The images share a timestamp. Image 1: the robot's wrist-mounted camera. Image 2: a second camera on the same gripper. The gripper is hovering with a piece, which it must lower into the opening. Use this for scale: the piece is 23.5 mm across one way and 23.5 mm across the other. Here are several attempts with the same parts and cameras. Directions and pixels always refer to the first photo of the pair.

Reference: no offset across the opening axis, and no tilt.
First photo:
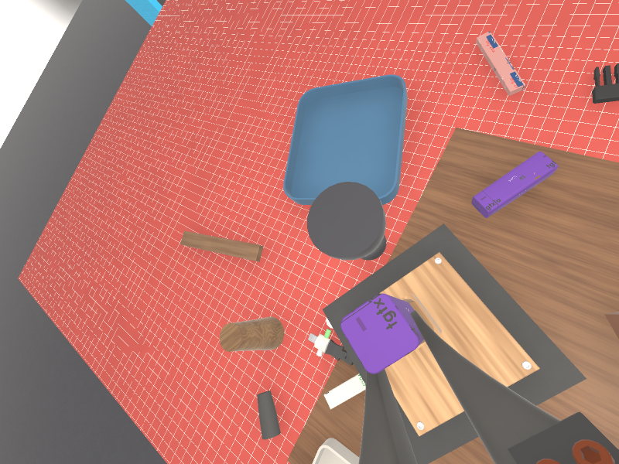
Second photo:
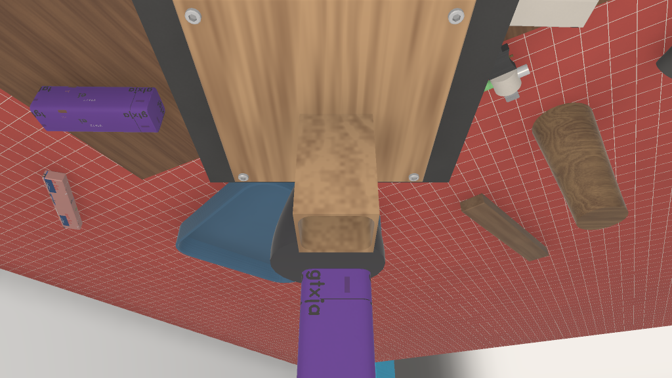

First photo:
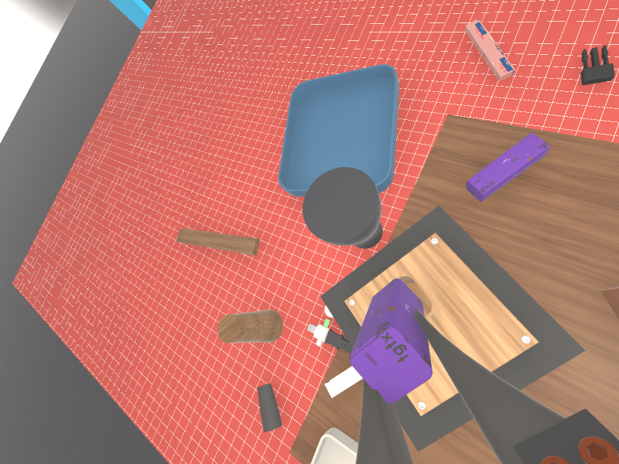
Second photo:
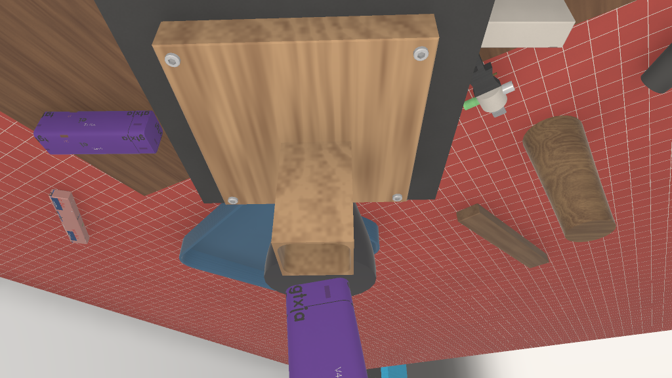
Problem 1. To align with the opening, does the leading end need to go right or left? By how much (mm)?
Right, 2.3 mm
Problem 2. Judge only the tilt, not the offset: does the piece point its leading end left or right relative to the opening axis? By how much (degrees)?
Left, 4 deg
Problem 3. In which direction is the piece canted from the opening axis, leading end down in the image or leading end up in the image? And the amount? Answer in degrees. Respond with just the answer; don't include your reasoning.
Up, 20 deg
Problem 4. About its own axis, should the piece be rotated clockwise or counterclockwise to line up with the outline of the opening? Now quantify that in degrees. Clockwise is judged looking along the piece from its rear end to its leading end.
Clockwise, 3 deg
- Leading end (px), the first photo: (396, 302)
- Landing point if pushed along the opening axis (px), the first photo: (400, 303)
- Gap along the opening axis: 16.7 mm
